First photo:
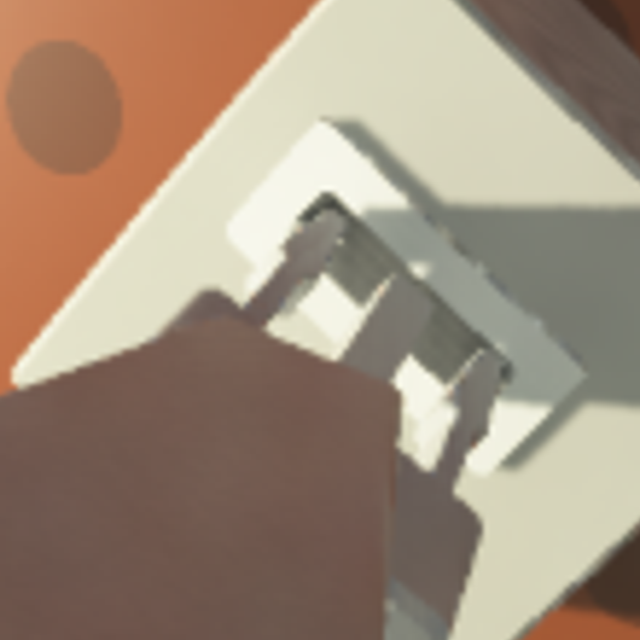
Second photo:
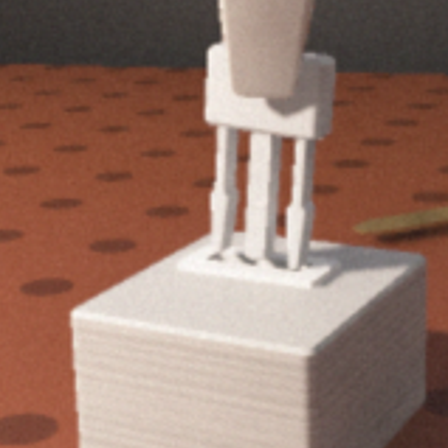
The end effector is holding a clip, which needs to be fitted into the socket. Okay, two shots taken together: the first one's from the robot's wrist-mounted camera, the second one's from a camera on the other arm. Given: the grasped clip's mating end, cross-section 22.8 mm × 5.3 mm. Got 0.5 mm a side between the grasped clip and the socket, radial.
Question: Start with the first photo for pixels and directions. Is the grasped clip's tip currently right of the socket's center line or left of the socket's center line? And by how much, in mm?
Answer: right, 0.2 mm

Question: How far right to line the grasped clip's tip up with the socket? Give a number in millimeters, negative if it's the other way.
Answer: -0.2

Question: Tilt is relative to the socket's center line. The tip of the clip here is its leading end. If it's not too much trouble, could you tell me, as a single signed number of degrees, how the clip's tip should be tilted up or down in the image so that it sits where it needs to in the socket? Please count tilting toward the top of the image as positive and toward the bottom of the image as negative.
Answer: -2°

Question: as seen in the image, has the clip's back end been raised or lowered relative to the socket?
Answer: it's been lowered.

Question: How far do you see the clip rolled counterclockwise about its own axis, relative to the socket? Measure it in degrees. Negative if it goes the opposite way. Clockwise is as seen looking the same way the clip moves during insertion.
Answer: 0

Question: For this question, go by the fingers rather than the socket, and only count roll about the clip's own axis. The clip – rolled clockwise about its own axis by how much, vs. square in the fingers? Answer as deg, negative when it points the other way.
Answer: 23
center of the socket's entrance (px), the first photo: [400, 303]
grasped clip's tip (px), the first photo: [398, 305]
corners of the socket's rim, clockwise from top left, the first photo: [325, 185], [520, 372], [476, 417], [283, 232]
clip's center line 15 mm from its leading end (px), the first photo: [360, 368]
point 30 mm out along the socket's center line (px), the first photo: [284, 422]
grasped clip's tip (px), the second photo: [259, 256]
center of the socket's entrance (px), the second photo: [258, 261]
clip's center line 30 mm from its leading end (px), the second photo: [267, 122]
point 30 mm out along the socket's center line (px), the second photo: [254, 126]
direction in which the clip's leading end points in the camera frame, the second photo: [-0.04, 0.97, 0.26]
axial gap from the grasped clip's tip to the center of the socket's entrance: 1.0 mm
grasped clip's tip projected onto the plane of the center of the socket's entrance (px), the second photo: [259, 261]
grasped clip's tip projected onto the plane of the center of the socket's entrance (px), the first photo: [401, 302]

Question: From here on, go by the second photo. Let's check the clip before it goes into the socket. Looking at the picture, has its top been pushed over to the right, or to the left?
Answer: Right

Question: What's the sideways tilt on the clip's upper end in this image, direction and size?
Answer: Right, 5°

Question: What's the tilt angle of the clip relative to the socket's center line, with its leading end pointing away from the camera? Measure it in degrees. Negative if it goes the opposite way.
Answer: 1
